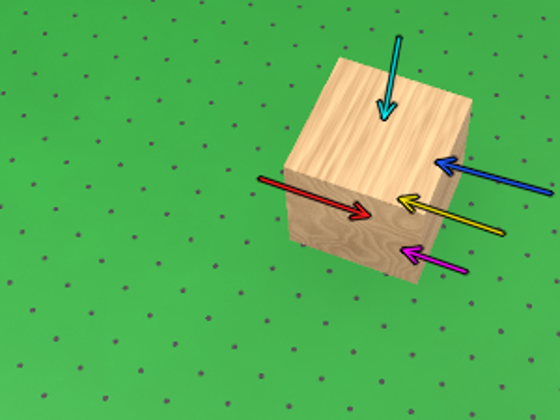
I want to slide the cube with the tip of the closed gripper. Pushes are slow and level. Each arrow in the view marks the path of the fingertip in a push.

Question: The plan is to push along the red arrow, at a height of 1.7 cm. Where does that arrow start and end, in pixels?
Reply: From (260, 178) to (368, 215)

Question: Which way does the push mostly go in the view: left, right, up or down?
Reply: right

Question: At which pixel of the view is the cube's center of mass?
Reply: (378, 171)

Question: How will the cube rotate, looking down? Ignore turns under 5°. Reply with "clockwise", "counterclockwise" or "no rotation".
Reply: counterclockwise
